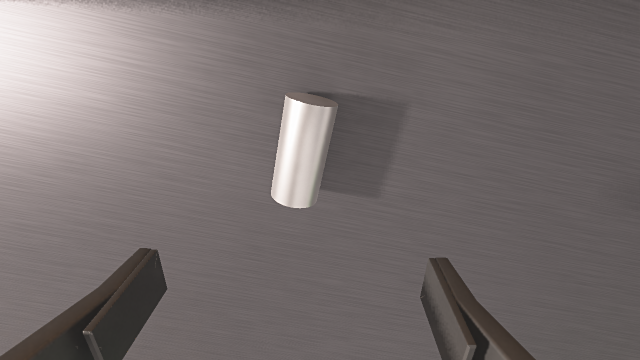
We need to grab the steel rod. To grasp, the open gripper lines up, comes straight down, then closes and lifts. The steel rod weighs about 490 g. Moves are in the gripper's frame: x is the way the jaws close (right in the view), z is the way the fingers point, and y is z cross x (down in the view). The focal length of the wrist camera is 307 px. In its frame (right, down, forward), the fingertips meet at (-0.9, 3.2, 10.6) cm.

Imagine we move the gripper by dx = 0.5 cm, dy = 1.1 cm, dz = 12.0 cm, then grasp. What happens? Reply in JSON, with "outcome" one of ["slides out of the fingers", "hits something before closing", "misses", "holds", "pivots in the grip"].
{"outcome": "holds"}

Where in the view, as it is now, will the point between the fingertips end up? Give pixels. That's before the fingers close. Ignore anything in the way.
(317, 168)
